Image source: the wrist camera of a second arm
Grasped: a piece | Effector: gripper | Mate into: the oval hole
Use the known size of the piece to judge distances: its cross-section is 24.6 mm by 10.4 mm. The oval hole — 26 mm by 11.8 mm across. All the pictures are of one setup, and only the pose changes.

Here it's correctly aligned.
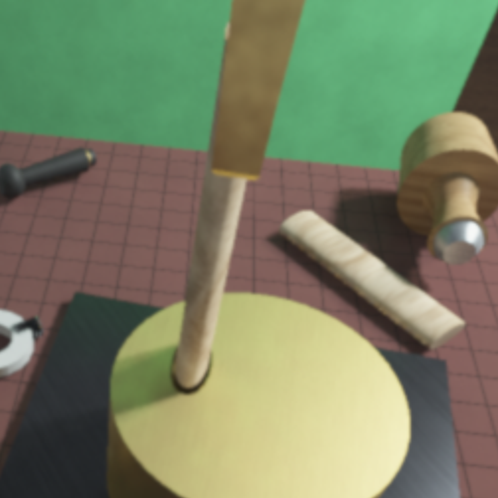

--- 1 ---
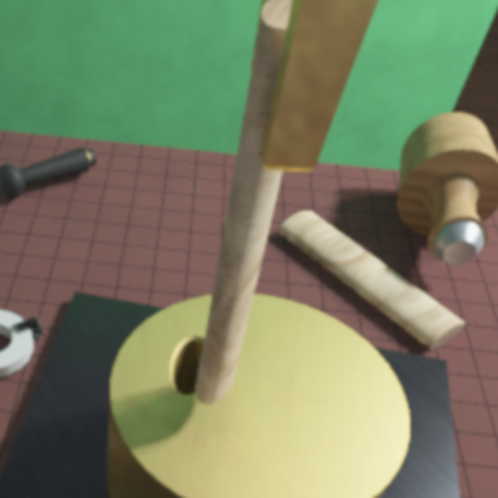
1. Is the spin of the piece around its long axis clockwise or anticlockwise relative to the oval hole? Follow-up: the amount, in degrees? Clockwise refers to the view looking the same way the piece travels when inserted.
10 degrees clockwise

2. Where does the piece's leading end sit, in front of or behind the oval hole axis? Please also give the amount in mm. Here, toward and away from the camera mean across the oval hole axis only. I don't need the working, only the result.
13 mm in front

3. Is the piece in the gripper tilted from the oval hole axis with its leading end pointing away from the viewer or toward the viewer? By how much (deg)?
4 degrees toward
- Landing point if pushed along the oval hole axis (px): (211, 397)

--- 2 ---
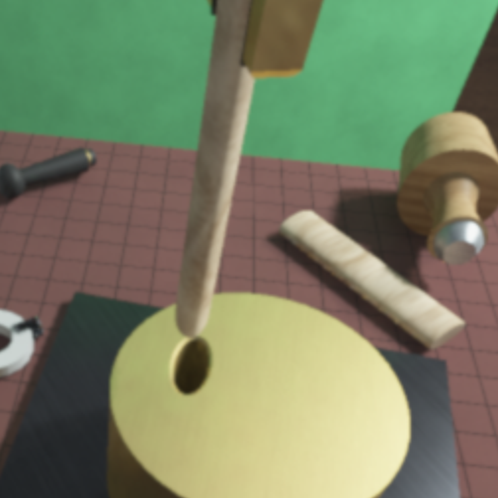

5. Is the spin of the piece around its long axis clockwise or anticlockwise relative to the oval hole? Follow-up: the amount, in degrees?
3 degrees anticlockwise

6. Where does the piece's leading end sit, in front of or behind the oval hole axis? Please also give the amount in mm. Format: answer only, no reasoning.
1 mm behind

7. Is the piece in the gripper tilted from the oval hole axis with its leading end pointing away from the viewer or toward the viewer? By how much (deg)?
0 degrees
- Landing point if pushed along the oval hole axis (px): (183, 360)

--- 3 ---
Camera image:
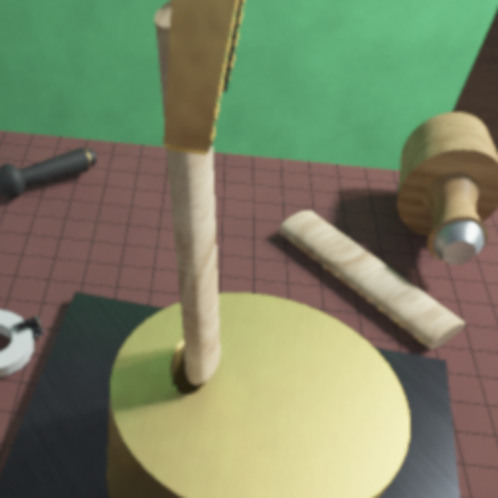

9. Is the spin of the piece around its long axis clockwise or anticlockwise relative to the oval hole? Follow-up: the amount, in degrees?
1 degree clockwise

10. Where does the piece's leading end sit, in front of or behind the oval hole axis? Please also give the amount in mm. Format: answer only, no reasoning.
0 mm

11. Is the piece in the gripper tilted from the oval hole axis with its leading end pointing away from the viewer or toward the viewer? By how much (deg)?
5 degrees toward
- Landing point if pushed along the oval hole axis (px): (201, 366)

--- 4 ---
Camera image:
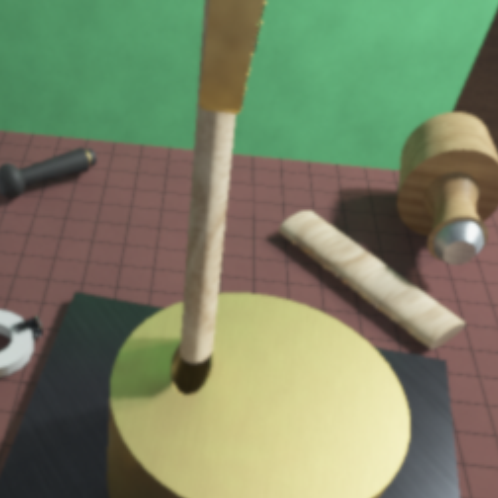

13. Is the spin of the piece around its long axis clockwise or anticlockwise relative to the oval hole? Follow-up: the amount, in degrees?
0 degrees

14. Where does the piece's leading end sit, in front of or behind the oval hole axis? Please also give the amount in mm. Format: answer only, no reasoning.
2 mm behind

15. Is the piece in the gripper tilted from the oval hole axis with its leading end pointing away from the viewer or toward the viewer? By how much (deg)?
23 degrees toward
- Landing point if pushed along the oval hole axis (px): (194, 360)

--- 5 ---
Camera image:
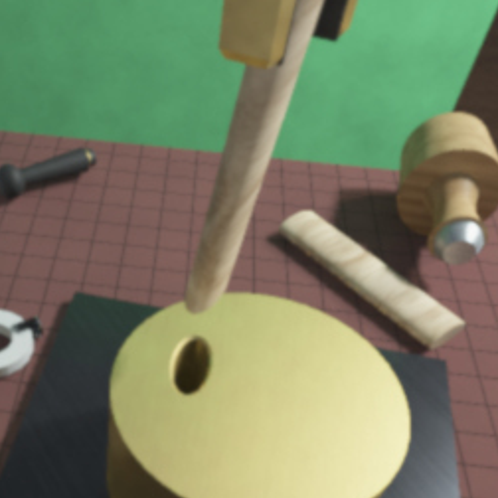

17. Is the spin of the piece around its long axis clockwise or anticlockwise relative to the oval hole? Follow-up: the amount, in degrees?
15 degrees clockwise

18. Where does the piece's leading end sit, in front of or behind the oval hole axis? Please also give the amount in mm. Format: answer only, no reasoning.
10 mm behind

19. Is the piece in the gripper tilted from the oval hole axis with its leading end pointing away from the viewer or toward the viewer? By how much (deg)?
8 degrees away
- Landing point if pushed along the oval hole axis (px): (196, 344)

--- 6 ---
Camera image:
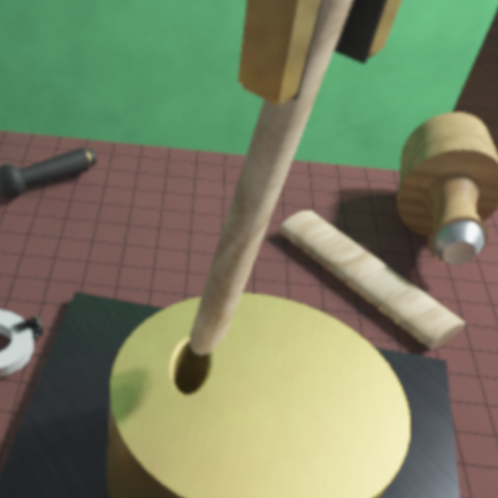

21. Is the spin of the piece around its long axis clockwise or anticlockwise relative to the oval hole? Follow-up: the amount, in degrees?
11 degrees clockwise

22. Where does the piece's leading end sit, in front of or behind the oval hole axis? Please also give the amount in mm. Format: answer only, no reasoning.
3 mm in front

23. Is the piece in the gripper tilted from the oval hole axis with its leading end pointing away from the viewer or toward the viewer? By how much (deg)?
1 degree toward
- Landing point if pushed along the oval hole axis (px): (201, 371)

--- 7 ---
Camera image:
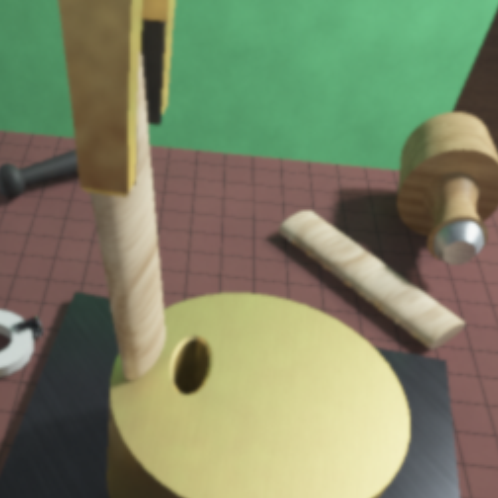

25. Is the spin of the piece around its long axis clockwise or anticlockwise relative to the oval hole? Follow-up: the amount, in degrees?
13 degrees clockwise

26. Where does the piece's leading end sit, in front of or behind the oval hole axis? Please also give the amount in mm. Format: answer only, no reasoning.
1 mm behind

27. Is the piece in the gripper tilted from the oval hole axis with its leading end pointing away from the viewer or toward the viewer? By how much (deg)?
8 degrees away
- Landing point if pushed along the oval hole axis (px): (144, 355)
